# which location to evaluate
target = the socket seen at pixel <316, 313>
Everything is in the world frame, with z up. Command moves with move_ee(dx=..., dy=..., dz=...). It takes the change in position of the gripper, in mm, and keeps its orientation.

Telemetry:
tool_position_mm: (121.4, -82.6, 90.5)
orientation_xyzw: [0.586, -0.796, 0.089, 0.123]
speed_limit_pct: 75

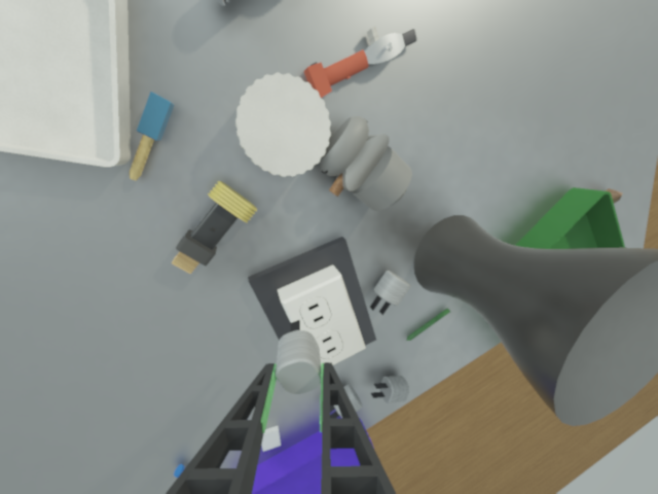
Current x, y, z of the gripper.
(121.4, -82.6, 90.5)
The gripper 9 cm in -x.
move_ee(dx=-90.0, dy=0.0, dz=0.0)
